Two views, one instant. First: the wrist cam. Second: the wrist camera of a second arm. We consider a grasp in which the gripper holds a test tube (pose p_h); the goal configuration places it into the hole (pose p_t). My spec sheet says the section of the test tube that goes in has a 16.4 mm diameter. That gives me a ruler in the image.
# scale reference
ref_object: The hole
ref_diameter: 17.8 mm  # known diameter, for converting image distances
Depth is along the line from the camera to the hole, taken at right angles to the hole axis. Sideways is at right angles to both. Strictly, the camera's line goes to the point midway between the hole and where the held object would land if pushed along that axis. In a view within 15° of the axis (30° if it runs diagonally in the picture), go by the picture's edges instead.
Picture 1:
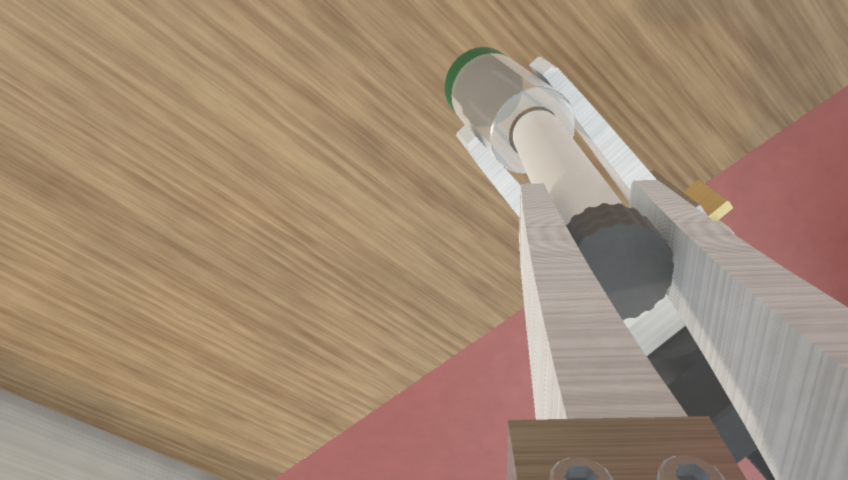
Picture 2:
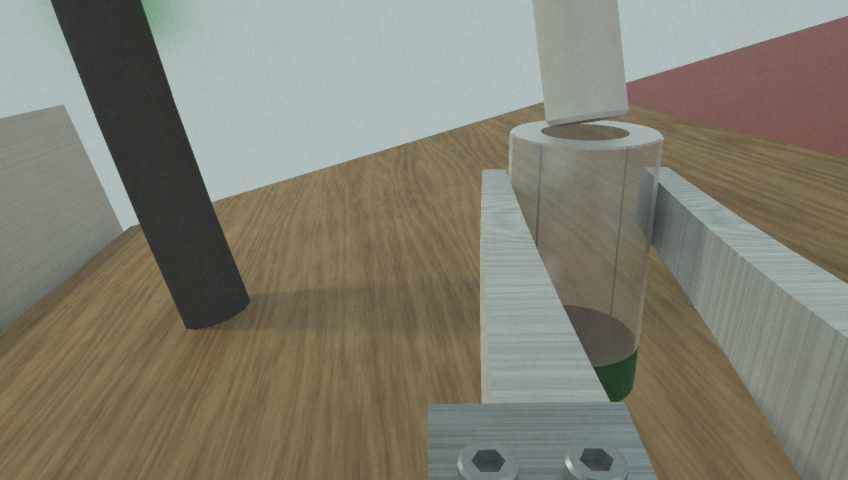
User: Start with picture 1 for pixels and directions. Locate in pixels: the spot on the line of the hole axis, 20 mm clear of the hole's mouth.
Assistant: [558, 154]
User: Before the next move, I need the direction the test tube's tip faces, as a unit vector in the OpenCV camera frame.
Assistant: [0.02, -0.41, 0.91]
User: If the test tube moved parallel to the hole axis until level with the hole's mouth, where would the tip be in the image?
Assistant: [534, 131]
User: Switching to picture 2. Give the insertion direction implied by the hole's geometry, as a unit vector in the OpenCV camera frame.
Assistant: [0.02, 0.94, 0.35]
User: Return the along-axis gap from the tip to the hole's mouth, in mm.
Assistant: 2 mm
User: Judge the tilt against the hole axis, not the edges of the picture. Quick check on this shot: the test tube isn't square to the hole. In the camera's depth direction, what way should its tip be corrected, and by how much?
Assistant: Away from the camera, 12°
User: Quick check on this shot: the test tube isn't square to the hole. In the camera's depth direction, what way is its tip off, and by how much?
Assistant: Toward the camera, 12°
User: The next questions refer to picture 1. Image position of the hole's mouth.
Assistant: [533, 132]
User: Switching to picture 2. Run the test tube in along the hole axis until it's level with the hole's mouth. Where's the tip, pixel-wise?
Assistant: [586, 131]
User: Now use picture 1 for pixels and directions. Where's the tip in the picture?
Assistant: [537, 134]
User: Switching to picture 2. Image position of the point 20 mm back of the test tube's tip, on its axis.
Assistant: [576, 21]
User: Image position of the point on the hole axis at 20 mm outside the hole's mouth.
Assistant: [592, 29]
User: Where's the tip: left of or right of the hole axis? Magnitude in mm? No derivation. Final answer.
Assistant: 0 mm
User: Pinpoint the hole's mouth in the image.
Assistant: [584, 131]
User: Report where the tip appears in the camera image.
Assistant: [587, 121]
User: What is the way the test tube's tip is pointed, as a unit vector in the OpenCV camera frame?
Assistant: [0.14, 0.98, 0.11]
